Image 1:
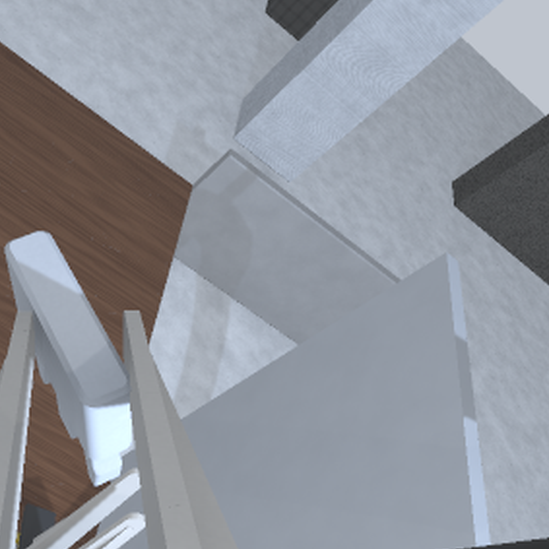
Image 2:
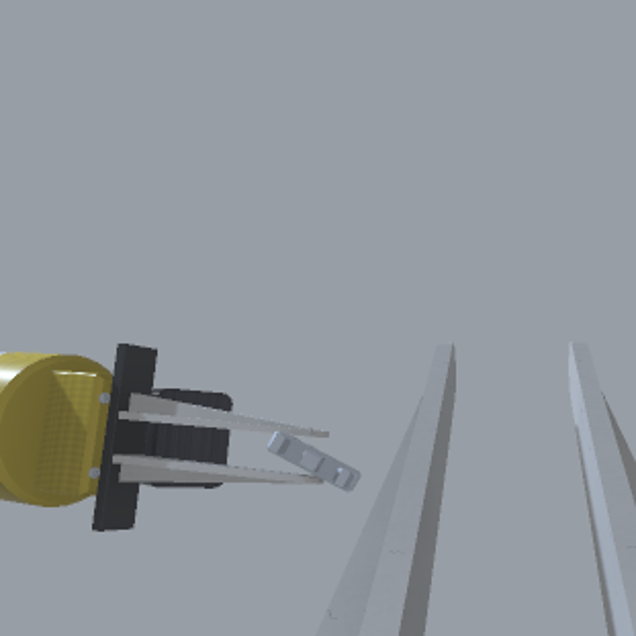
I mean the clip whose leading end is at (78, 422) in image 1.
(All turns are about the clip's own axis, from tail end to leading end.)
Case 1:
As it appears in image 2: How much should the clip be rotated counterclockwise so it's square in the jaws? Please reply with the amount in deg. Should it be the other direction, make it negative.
+23

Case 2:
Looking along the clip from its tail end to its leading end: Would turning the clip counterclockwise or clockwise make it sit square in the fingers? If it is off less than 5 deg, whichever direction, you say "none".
clockwise

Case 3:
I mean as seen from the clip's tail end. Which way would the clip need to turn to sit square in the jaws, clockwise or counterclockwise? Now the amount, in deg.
clockwise, 23 deg

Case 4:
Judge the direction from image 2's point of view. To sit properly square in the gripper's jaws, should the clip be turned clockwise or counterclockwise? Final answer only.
counterclockwise
